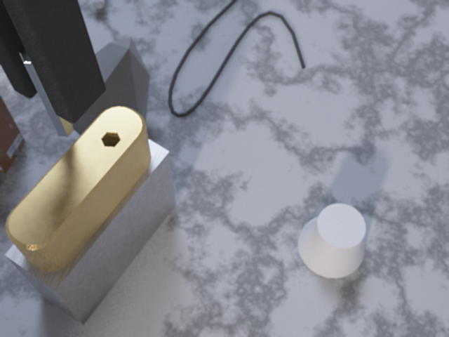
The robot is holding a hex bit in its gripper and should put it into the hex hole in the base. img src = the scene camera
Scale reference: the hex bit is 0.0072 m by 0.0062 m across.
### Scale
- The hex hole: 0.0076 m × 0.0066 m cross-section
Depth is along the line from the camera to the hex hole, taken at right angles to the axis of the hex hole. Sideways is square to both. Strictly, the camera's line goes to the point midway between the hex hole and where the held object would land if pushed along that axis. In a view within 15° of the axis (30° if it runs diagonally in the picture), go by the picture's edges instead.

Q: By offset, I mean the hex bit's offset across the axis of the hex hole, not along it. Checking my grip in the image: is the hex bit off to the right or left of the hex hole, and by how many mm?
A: Left, 16 mm

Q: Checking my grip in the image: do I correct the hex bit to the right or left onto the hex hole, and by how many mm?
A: Right, 16 mm

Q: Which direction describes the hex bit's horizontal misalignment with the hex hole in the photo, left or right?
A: Left

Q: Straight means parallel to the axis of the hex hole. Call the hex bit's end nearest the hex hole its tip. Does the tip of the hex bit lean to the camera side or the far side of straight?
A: It leans to the far side, by 11°.

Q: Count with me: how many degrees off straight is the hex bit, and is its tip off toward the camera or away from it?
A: 11 degrees, away from the camera.

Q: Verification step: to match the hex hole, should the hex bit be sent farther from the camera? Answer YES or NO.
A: NO

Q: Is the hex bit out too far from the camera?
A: Yes
